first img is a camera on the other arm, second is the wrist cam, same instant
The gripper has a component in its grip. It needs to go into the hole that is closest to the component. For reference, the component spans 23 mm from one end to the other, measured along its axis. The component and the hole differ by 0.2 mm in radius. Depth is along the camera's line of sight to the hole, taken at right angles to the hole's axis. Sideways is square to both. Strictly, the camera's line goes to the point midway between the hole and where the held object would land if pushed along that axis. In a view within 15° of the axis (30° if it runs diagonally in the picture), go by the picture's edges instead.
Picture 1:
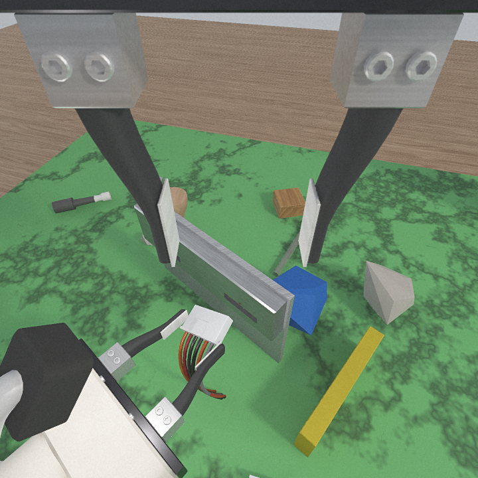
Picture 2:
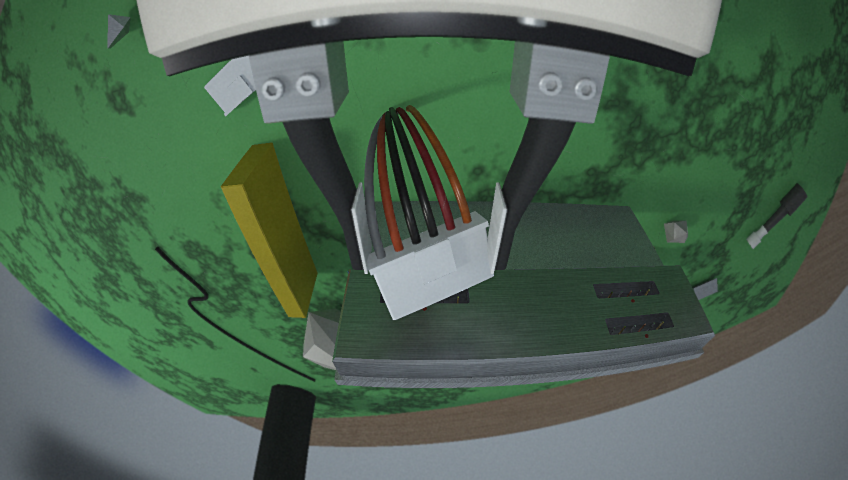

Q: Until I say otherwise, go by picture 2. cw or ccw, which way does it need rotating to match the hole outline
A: cw
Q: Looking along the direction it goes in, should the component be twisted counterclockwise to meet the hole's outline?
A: No.
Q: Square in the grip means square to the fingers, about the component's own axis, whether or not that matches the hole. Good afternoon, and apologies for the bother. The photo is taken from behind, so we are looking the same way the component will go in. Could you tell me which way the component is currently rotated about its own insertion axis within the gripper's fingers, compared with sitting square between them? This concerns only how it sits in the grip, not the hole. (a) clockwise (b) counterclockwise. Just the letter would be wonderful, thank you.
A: b
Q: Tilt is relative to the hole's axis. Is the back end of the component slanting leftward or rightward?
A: It slants leftward.
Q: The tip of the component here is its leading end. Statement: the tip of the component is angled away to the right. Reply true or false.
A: true
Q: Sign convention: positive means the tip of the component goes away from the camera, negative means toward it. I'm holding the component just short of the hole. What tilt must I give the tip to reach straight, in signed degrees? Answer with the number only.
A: 12
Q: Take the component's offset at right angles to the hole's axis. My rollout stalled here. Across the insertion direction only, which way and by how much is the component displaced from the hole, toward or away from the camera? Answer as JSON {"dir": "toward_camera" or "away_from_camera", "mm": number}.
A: {"dir": "toward_camera", "mm": 16.9}
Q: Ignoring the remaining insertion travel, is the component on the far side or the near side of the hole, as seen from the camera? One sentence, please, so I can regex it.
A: It is on the near side.
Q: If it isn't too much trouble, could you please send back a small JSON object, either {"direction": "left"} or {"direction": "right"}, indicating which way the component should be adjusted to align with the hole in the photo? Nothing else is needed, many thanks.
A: {"direction": "left"}
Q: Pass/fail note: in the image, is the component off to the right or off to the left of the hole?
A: Off to the right
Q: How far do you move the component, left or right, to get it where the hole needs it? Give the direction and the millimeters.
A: 6.5 mm left
